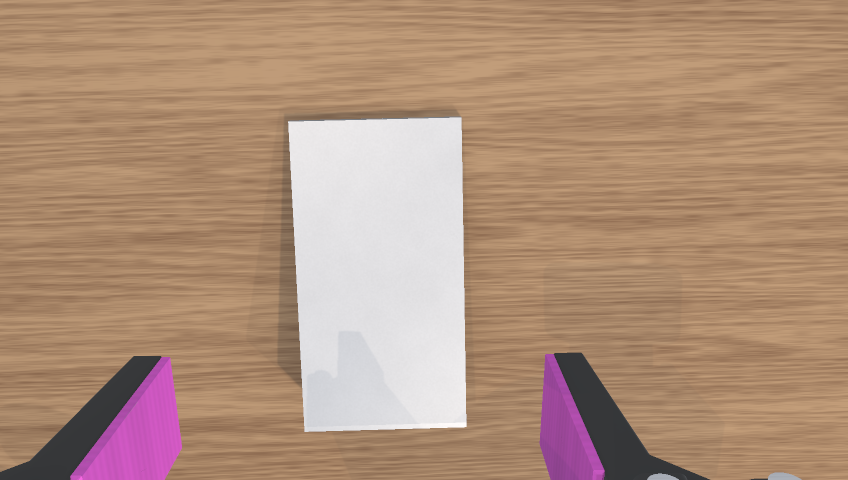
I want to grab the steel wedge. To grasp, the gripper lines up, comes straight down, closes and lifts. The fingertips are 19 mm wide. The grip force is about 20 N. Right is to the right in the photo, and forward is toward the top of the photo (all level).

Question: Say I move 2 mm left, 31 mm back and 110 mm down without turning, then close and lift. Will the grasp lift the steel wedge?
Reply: Yes.
